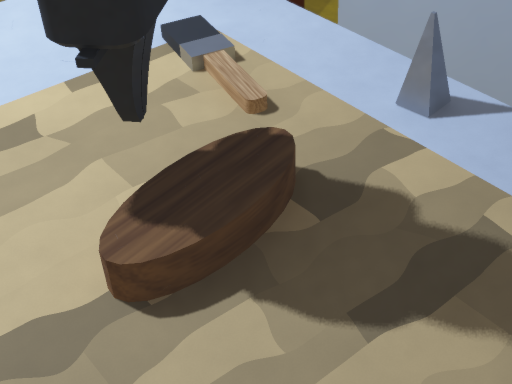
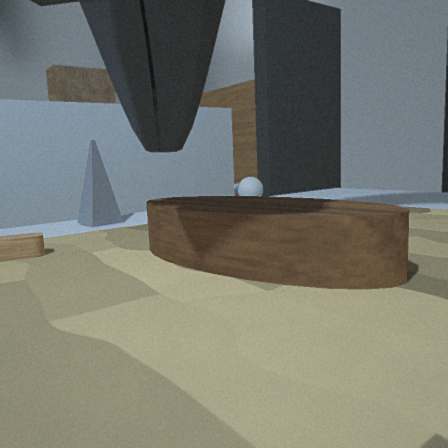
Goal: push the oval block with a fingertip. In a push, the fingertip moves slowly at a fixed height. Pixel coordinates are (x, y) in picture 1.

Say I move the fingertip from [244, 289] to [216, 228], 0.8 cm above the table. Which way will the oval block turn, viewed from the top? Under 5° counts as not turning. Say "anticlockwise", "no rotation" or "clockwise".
no rotation
